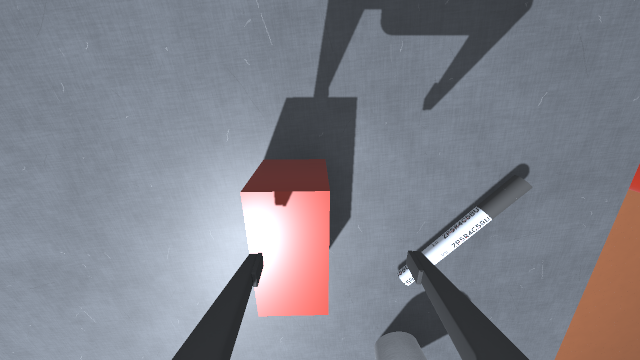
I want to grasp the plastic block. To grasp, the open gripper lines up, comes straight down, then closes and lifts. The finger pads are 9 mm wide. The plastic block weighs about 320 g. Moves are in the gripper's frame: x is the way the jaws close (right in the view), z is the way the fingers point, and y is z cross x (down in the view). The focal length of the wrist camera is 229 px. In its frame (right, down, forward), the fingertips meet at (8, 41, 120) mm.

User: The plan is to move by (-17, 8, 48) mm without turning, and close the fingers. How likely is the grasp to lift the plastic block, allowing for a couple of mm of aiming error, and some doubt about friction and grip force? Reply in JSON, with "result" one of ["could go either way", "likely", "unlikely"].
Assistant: {"result": "could go either way"}

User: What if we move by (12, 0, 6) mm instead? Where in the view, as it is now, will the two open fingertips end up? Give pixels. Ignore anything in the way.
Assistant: (287, 250) and (423, 248)

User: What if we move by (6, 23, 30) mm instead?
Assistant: (284, 254) and (394, 253)

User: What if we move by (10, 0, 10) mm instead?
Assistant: (284, 246) and (417, 244)

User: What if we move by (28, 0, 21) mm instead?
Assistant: (316, 234) and (439, 232)

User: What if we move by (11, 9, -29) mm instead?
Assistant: (277, 324) and (454, 321)

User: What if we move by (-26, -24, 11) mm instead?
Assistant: (213, 208) and (356, 207)

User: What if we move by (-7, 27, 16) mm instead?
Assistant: (261, 275) and (380, 273)

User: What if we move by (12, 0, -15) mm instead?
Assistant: (282, 280) and (444, 278)
